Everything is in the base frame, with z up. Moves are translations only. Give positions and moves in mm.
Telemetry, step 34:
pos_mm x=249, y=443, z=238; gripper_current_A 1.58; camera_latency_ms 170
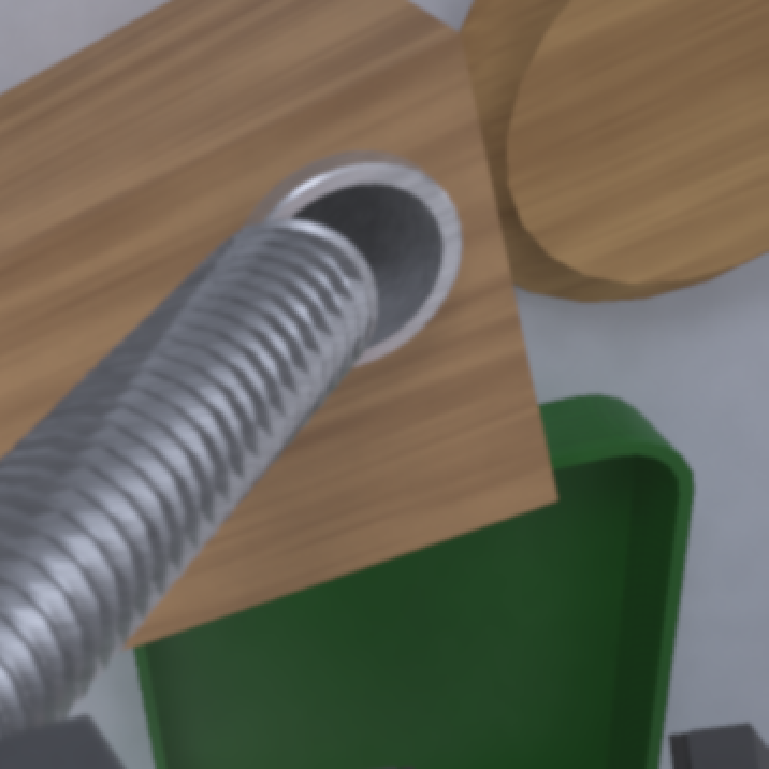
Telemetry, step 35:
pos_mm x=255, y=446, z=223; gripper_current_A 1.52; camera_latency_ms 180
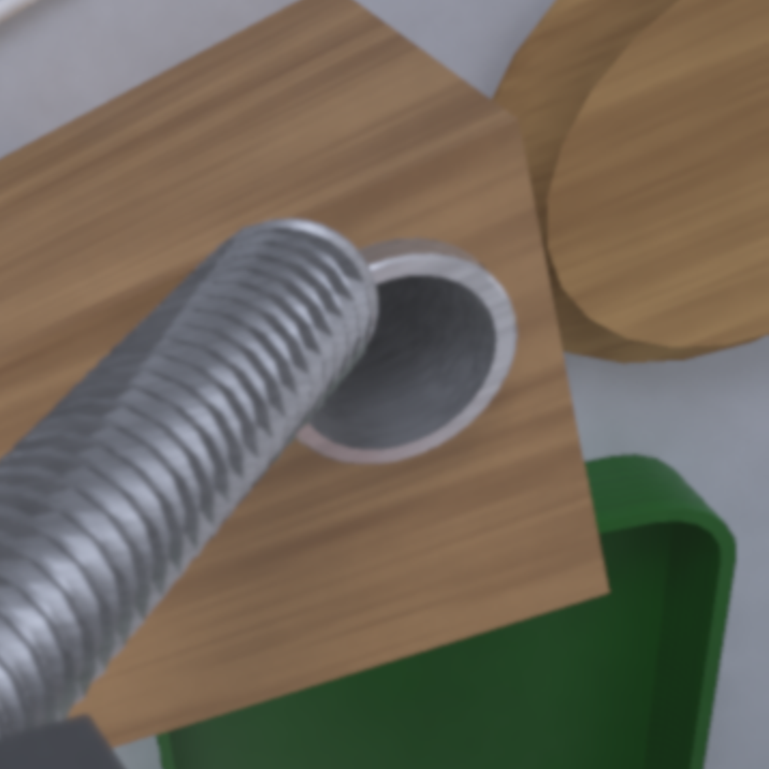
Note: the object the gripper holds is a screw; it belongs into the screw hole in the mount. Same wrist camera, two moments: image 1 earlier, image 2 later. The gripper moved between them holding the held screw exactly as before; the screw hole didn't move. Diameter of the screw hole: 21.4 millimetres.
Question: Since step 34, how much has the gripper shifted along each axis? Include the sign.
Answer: x=6, y=3, z=-15
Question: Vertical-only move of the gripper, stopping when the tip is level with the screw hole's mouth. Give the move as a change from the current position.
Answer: x=0, y=0, z=-5
